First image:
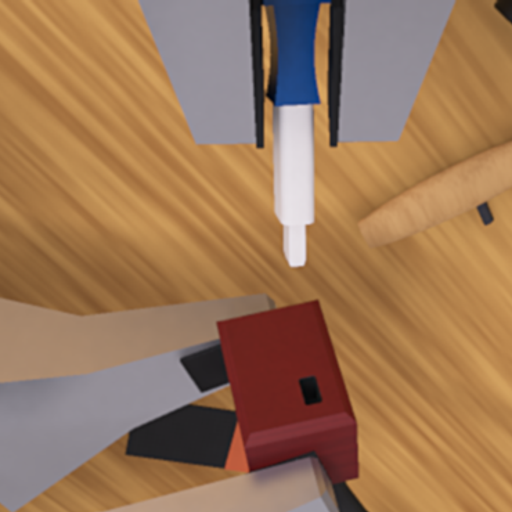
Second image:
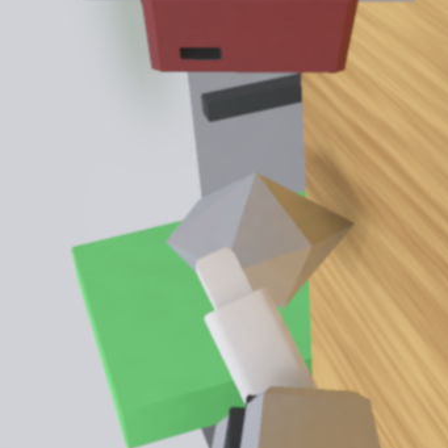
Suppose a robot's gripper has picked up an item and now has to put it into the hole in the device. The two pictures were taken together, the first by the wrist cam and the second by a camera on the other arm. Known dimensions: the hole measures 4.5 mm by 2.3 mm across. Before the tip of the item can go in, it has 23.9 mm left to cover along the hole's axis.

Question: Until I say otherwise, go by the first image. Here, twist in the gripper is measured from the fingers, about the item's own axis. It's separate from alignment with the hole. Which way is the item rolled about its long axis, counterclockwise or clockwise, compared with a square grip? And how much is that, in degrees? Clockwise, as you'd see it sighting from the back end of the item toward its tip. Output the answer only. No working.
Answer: 10 deg counterclockwise
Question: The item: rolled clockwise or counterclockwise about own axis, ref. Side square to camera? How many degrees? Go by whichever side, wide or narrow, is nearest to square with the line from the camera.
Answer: 10 deg counterclockwise
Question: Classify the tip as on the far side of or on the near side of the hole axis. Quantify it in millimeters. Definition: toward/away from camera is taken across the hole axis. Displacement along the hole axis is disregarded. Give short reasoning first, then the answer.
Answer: The first image: tip at (294, 261), hole at (310, 390)
The second image: tip at (211, 255), hole at (200, 53)
Let g be the gap along the axis, d the offset away from the first image's camera, and s the offset to the right in the first image
s ≈ -0.2 mm
In the first image it looks 15.0 mm out along the axis: 0.57 g + 0.82 d = 15.0
In the second image it looks 19.6 mm out along the axis: 0.82 g + 0.05 d + 0.56 s = 19.6
Solving: g = 23.9 mm, d = 1.7 mm
So: 1.7 mm to the far side
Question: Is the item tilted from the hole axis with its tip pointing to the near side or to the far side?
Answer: near side
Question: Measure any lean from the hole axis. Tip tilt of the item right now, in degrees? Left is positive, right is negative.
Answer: +5°
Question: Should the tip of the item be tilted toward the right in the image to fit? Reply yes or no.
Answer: yes
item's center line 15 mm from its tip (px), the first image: (292, 130)
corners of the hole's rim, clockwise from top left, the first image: (298, 379), (314, 375), (322, 401), (305, 405)
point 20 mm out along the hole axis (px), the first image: (300, 293)
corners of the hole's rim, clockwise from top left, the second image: (179, 47), (220, 47), (221, 59), (180, 59)
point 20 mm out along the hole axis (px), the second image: (195, 219)
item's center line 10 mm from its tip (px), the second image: (256, 346)
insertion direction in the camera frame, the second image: [0.01, -0.91, 0.42]
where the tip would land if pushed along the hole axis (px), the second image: (215, 53)
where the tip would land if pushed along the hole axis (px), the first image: (307, 380)
